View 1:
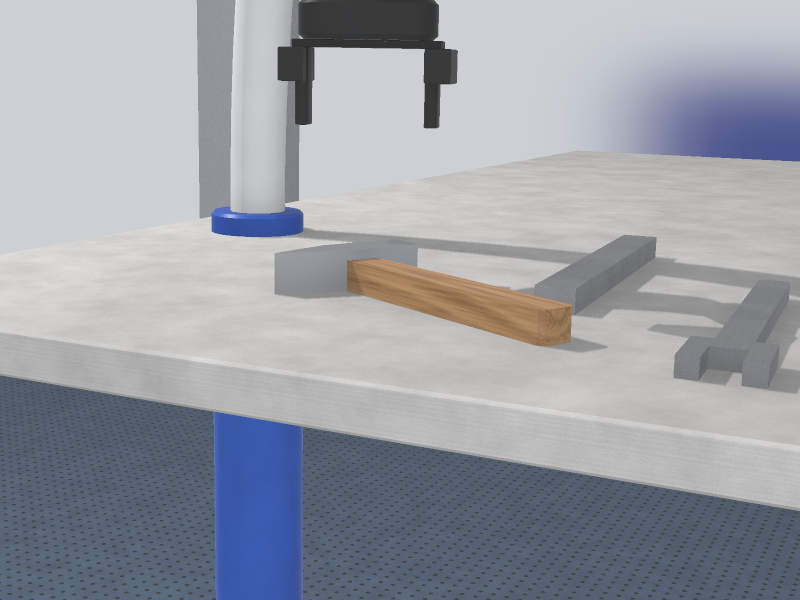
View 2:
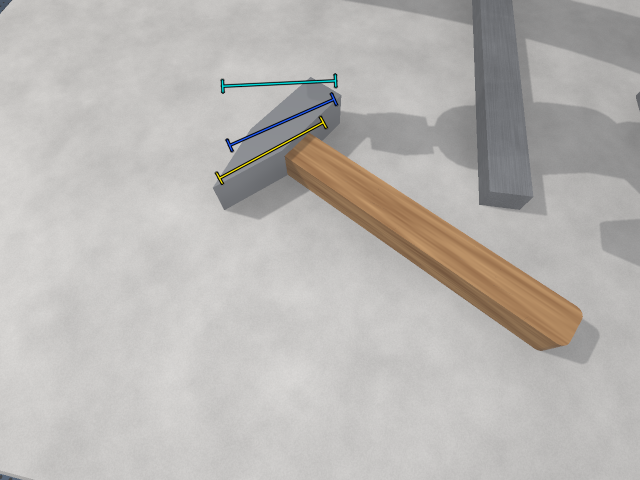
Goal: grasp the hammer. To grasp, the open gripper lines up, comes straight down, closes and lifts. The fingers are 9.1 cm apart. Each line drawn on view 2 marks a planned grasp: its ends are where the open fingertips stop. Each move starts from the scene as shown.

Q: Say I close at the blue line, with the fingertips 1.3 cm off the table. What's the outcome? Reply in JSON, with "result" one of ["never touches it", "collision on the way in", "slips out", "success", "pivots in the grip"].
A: {"result": "slips out"}

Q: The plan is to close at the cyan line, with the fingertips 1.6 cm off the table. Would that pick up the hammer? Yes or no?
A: No

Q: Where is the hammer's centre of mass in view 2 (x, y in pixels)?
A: (298, 146)
